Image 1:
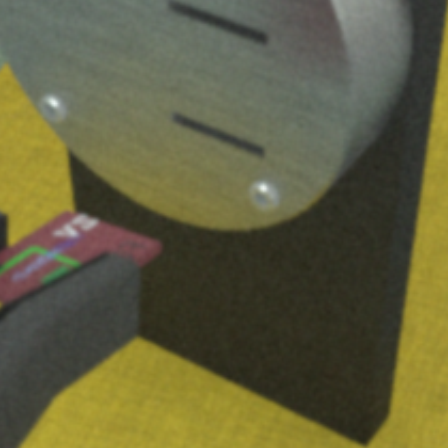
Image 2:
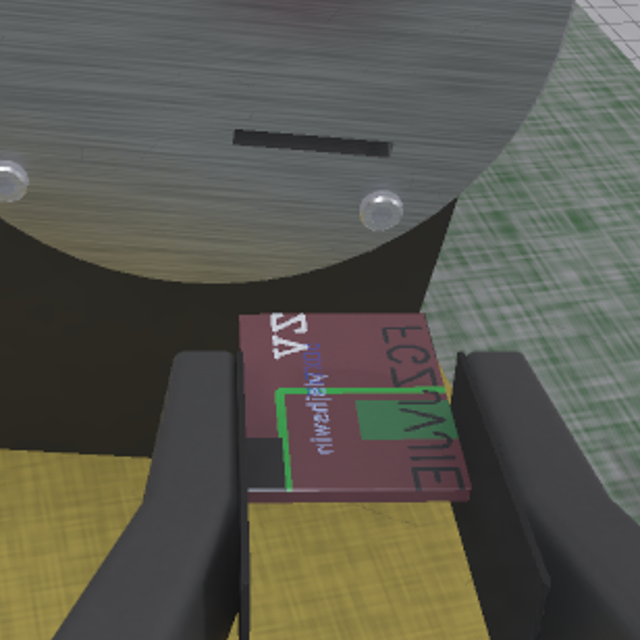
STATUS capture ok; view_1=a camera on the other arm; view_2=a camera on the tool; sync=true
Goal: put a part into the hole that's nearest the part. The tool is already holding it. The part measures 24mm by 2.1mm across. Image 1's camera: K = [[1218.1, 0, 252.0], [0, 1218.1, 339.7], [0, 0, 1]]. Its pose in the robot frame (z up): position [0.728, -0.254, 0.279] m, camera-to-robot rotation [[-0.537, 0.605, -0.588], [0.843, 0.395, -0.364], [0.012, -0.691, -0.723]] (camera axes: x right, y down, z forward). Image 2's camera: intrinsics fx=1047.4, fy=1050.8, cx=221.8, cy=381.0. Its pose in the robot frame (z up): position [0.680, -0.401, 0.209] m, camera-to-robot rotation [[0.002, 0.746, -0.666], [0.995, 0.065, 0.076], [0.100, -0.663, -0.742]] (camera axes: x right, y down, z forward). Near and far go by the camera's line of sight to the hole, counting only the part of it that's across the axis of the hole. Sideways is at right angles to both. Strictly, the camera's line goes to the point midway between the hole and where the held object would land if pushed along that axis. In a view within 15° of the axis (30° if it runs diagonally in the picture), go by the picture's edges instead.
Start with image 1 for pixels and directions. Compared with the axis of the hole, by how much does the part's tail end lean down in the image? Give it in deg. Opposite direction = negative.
-6
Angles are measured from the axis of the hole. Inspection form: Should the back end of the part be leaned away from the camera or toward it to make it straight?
The back end should be leaned 7° away from the camera.
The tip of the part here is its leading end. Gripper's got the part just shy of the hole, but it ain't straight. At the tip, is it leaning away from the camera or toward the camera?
Away
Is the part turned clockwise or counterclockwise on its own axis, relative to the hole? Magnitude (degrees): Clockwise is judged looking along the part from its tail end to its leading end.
6° counterclockwise
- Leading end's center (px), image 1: (113, 229)
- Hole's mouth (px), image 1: (217, 134)
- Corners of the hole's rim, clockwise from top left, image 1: (171, 111), (264, 148), (264, 158), (172, 121)
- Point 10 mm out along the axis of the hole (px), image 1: (192, 157)
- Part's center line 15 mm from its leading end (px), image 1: (66, 262)
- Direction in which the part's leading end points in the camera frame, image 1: [0.54, -0.49, 0.69]
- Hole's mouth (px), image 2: (313, 143)
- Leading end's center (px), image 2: (331, 319)
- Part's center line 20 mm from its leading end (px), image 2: (346, 421)
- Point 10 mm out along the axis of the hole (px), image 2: (317, 183)
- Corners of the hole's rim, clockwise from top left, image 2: (234, 129), (394, 142), (389, 157), (232, 144)
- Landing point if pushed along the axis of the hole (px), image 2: (313, 143)
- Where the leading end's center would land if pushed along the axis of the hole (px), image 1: (217, 134)
